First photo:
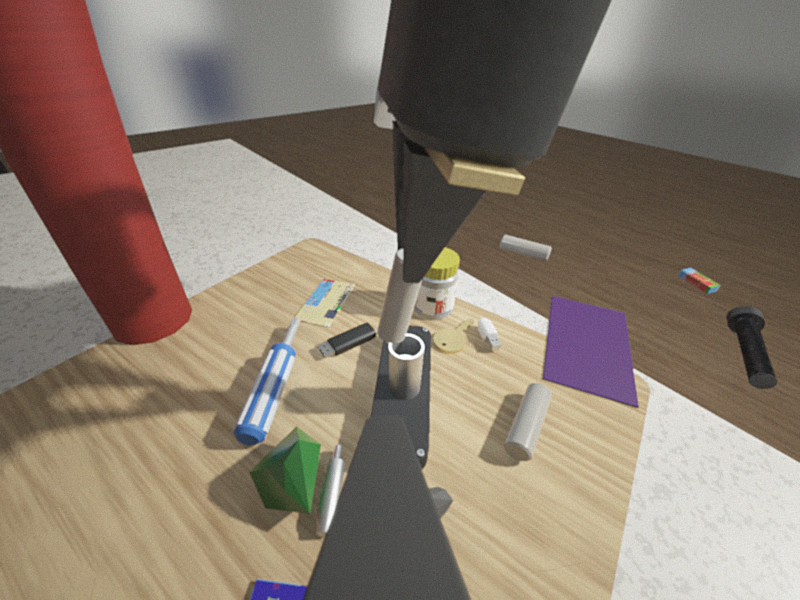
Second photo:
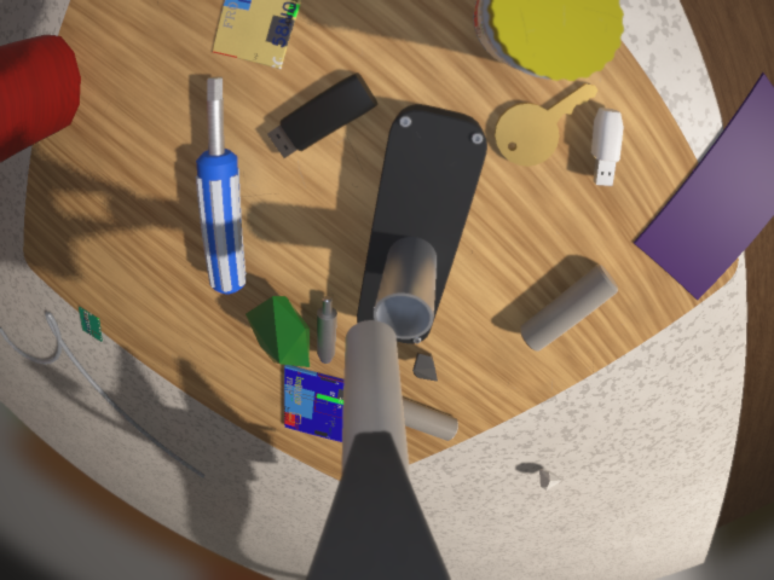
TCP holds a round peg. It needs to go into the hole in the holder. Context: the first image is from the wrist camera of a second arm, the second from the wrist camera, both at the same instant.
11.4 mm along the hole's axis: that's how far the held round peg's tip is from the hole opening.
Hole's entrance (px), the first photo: (406, 346)
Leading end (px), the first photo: (390, 334)
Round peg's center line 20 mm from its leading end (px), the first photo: (397, 309)
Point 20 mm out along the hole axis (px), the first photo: (407, 323)
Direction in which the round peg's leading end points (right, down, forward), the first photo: [-0.21, 0.79, 0.58]
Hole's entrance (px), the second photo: (403, 317)
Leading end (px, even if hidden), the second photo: (370, 337)
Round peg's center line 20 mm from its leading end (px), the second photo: (372, 379)
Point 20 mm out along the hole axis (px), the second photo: (397, 355)
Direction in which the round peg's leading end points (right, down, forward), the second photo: [-0.05, -0.58, 0.81]
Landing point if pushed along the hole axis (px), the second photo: (375, 316)
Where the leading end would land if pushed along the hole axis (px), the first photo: (390, 347)

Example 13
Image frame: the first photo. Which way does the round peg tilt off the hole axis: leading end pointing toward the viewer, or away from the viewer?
Toward

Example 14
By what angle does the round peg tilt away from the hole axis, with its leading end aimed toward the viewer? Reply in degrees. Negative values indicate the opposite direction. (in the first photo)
+2

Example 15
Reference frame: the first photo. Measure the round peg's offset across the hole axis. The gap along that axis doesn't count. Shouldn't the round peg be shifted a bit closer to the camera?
No

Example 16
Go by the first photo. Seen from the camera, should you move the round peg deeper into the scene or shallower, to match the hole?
Deeper

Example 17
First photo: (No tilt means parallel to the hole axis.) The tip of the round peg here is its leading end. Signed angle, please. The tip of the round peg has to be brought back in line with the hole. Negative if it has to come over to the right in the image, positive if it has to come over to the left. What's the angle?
-10°

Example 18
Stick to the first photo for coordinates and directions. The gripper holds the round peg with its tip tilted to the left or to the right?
The tip is tilted to the left.

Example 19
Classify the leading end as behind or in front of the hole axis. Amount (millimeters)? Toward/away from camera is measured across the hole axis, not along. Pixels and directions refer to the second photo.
2 mm behind

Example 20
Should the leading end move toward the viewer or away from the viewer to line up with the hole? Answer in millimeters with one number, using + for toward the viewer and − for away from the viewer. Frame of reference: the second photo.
+2

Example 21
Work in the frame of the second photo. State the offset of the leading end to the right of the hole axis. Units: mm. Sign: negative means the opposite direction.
-10
